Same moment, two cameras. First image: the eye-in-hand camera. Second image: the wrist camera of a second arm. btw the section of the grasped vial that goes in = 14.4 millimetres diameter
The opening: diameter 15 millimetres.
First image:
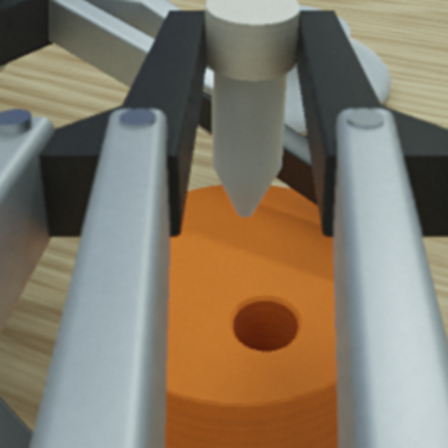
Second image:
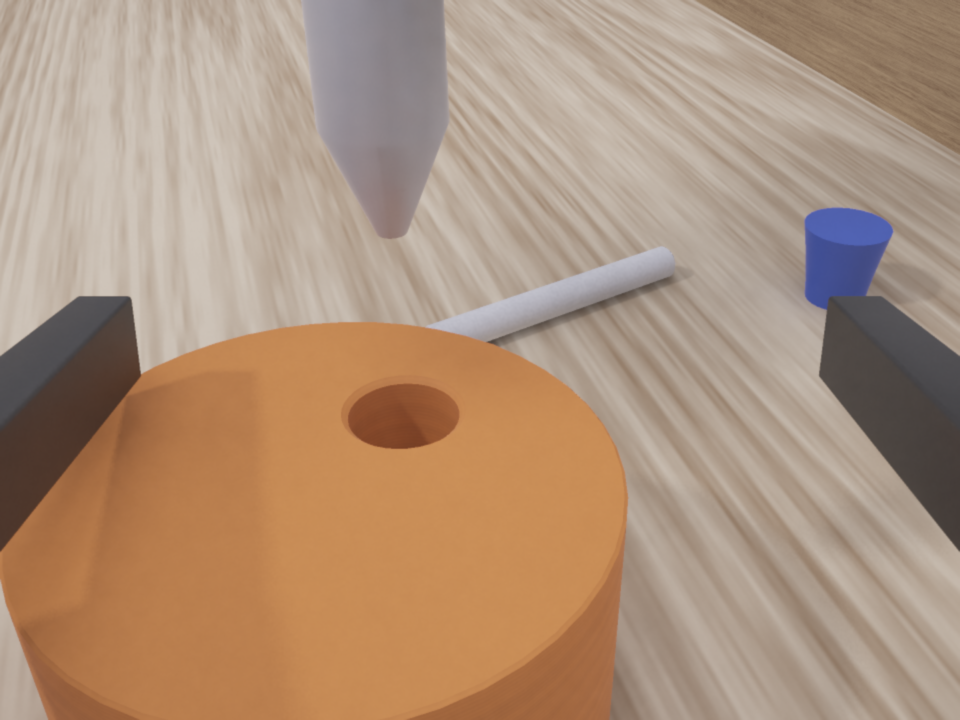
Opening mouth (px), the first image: (265, 322)
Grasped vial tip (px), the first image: (244, 211)
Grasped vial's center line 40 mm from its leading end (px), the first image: (251, 43)
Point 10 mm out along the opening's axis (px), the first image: (265, 289)
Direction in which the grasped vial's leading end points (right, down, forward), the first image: [-0.03, 0.90, 0.44]
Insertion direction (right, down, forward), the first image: [0.00, 0.90, 0.44]
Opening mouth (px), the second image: (403, 410)
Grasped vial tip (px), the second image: (392, 232)
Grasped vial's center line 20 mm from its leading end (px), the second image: (377, 56)
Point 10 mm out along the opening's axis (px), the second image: (399, 347)
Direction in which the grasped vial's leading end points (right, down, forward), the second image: [0.03, 0.85, 0.53]
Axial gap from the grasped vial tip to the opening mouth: 29.2 mm
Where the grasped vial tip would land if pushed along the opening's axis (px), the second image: (404, 435)
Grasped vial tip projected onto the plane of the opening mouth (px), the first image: (245, 312)
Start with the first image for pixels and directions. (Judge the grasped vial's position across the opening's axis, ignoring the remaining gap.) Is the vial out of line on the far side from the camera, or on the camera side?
On the far side from the camera, 2.9 mm.
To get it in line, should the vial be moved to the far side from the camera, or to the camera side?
To the camera side, 2.9 mm.
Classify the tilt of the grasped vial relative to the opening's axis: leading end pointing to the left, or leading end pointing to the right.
Left
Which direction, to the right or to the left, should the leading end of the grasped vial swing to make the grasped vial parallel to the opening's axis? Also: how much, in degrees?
Right, 2°
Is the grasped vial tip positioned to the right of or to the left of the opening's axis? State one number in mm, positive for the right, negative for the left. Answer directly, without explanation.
-4.6
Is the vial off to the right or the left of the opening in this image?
The left
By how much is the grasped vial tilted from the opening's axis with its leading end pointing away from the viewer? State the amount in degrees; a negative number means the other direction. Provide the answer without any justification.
0
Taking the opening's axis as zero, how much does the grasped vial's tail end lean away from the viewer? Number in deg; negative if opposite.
0
